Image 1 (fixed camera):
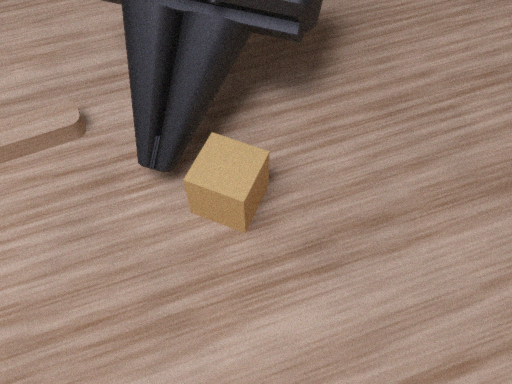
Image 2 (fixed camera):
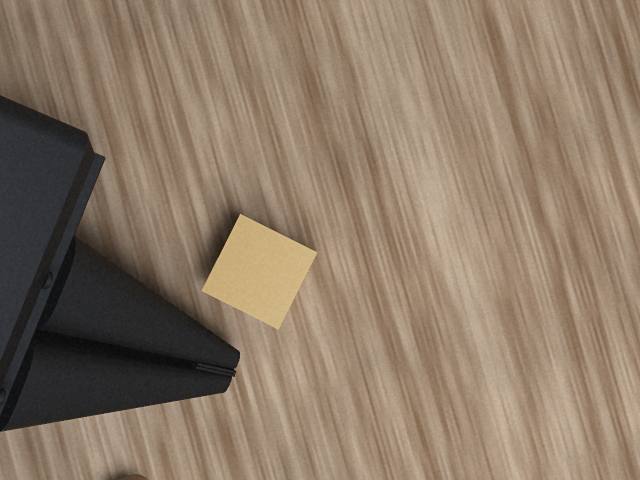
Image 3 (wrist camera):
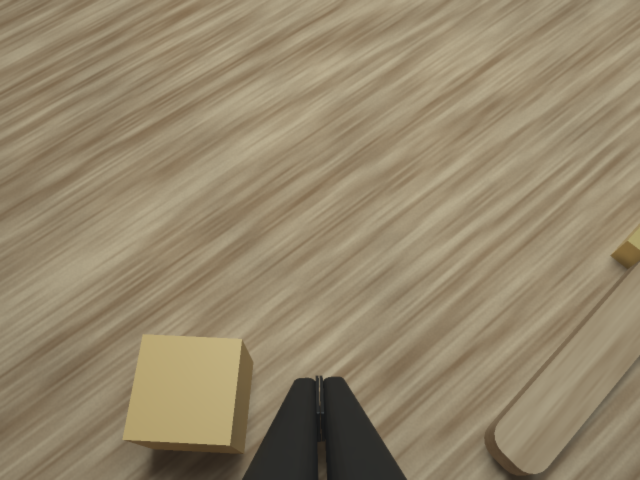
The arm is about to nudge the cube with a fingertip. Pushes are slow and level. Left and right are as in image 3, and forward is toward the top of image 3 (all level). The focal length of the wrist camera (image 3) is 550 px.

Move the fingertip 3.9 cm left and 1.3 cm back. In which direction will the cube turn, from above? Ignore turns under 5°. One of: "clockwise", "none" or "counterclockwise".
clockwise

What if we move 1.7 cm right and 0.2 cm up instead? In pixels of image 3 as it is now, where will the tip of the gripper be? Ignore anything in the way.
(372, 387)

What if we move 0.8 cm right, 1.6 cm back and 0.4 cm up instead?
(348, 443)
